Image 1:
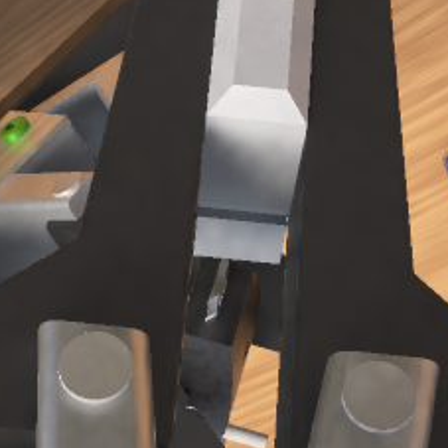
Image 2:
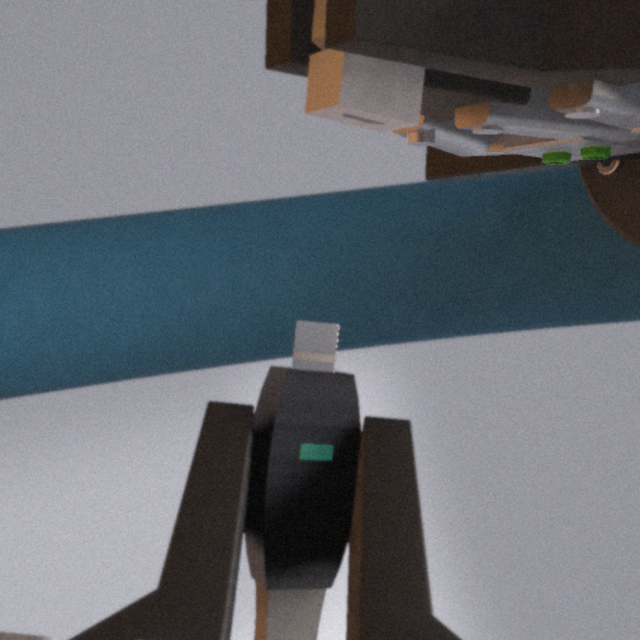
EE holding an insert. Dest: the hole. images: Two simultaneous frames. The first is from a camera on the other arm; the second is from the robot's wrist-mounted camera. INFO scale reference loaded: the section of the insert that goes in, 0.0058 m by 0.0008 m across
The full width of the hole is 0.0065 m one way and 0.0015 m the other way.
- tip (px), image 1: (220, 277)
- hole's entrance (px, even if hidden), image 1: (242, 195)
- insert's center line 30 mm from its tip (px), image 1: (207, 387)
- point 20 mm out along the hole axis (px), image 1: (228, 294)
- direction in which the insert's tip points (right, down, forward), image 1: [0.05, -0.57, -0.82]
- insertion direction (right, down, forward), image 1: [0.05, -0.57, -0.82]
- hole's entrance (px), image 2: (361, 119)
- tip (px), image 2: (316, 322)
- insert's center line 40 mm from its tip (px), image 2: (285, 632)
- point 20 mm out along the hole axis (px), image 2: (345, 283)
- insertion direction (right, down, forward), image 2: [0.09, -0.99, -0.13]
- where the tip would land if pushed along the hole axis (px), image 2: (337, 111)
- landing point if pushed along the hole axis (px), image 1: (236, 151)
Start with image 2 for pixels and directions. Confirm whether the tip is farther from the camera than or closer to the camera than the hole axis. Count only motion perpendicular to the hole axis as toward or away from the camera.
closer
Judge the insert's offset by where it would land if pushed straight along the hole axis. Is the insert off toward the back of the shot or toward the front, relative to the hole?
Toward the front
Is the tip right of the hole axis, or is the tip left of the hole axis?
left
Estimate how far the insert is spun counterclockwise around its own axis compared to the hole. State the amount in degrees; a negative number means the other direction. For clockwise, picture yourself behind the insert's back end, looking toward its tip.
11
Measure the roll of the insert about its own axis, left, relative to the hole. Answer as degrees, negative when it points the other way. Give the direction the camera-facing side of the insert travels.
11
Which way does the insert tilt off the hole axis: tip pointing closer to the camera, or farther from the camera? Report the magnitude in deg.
0 degrees
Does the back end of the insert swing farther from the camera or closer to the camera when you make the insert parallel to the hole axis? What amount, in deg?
0 degrees
